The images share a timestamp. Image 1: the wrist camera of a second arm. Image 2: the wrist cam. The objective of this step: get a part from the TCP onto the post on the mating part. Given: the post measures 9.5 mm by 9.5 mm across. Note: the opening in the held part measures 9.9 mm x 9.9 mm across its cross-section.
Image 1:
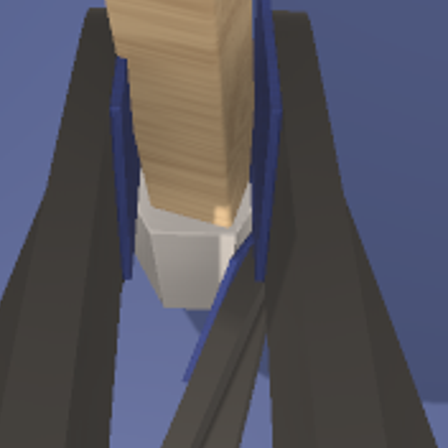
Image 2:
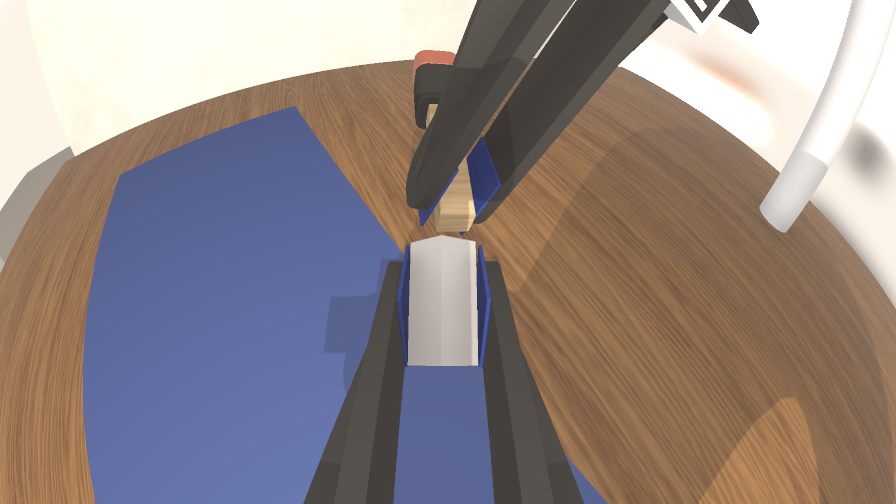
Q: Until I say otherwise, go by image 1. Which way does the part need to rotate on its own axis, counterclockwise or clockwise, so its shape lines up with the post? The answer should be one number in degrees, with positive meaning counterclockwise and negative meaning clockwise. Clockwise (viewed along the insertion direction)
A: 17
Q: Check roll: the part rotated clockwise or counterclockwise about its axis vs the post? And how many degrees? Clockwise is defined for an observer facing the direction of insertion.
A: clockwise, 17 degrees
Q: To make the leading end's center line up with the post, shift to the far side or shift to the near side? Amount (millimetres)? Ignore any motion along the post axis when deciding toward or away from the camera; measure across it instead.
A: near side, 5 mm
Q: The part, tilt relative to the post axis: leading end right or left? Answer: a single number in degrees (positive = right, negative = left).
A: 2
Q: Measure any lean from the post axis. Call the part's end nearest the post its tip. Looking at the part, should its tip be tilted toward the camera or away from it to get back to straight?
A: away
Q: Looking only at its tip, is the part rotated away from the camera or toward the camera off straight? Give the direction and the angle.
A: Toward the camera, 7°
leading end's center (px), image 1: [195, 168]
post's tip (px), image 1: [203, 181]
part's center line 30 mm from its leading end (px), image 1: [199, 252]
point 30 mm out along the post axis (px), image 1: [217, 290]
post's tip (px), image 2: [455, 223]
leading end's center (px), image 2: [444, 247]
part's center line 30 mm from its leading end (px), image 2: [443, 359]
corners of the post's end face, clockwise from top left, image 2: [440, 214], [476, 214], [468, 231], [435, 231]
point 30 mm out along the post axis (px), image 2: [469, 333]
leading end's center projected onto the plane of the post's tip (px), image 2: [442, 230]
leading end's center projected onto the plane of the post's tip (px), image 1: [191, 144]
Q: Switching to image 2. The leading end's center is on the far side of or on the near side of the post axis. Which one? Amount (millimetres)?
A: far side, 4 mm
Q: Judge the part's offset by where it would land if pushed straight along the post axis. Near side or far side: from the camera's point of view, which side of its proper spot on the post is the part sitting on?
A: Far side
